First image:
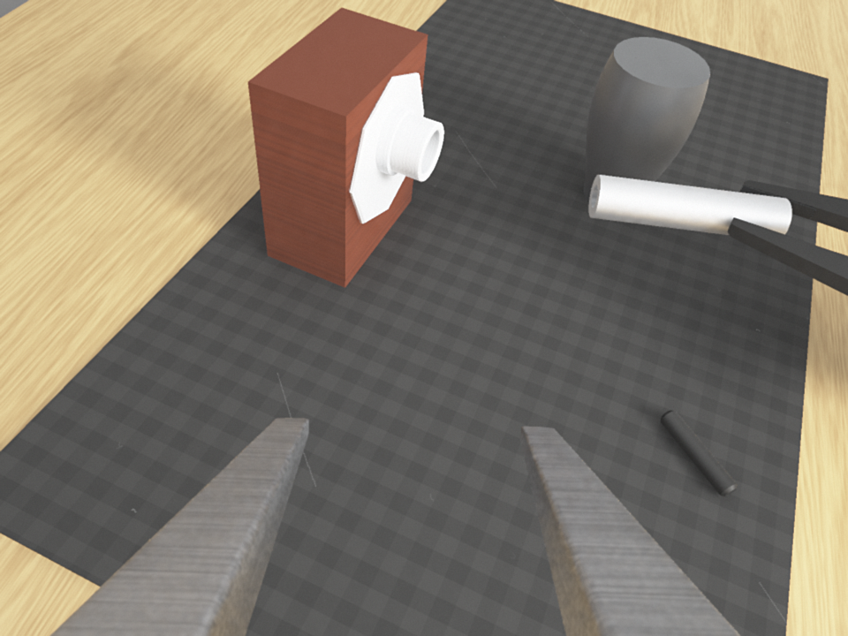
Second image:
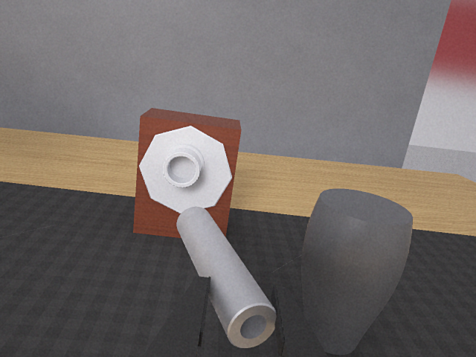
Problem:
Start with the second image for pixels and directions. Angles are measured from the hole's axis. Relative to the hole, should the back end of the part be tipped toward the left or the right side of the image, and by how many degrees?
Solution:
Toward the left side, 18.9 degrees

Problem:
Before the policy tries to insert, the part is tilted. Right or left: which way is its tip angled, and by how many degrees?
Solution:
Left, 18.9 degrees

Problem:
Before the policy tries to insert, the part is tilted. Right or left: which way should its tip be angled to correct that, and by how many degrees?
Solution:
Right, 18.9 degrees

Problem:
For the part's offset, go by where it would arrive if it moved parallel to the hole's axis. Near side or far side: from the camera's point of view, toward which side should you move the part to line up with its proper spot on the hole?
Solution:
Near side

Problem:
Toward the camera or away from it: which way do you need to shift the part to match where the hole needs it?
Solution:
Toward

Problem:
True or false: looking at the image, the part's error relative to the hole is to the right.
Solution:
True

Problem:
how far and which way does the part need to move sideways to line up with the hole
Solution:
16.0 mm left
